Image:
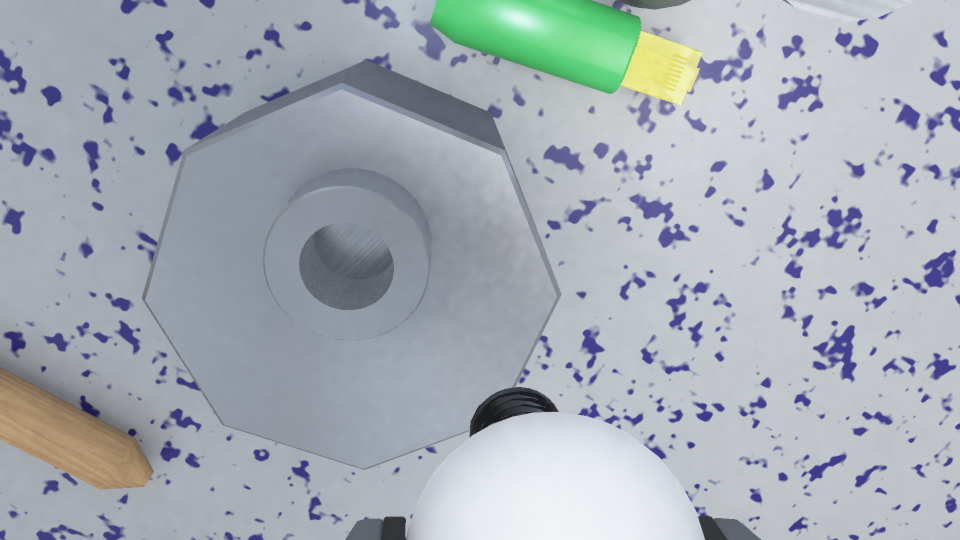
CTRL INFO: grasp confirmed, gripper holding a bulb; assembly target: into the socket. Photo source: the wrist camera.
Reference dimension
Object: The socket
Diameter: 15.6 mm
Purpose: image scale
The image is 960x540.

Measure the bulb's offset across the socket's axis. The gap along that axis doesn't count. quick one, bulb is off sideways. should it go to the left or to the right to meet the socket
to the left

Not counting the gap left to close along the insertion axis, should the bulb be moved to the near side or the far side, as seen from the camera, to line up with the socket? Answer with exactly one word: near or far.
near

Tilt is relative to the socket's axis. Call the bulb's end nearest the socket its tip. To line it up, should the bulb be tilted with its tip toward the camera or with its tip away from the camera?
Tilt it 8° with its tip toward the camera.

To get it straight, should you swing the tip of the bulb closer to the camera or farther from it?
closer
